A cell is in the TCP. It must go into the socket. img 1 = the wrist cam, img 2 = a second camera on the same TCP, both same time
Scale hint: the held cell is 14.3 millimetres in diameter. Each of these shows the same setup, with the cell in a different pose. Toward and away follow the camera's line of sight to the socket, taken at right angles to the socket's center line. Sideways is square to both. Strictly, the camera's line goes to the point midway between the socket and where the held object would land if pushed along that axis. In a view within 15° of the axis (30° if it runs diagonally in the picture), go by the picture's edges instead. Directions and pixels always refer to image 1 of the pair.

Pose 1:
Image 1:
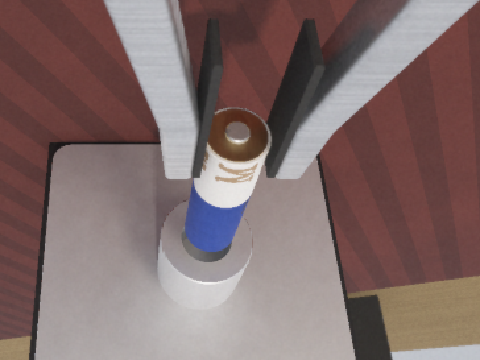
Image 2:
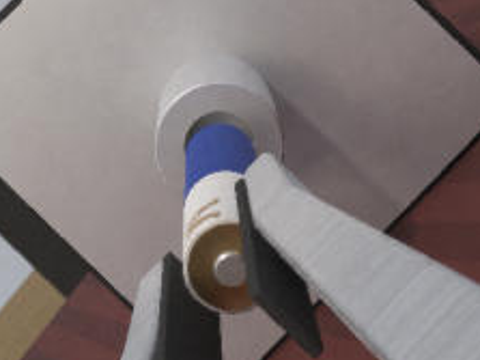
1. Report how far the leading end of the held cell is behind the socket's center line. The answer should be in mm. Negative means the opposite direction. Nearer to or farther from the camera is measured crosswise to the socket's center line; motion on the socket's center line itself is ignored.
0.0

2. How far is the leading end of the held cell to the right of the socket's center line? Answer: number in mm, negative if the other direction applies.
0.0

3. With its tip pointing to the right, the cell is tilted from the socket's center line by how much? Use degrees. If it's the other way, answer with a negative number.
0

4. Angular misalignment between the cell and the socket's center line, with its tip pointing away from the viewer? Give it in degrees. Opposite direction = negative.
0

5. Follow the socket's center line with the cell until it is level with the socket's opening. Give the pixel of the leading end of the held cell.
(206, 238)

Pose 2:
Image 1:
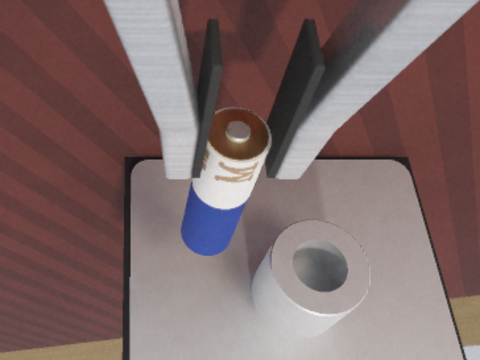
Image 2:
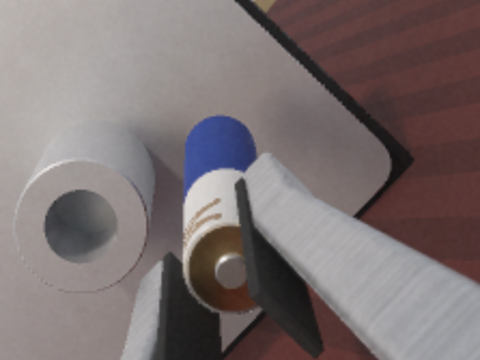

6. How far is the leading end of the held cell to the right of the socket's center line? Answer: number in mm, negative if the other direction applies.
-31.0

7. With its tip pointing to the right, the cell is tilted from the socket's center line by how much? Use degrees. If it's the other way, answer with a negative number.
0

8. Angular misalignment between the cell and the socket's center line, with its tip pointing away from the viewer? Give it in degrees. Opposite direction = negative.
-2

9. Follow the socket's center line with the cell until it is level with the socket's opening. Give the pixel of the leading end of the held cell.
(205, 233)
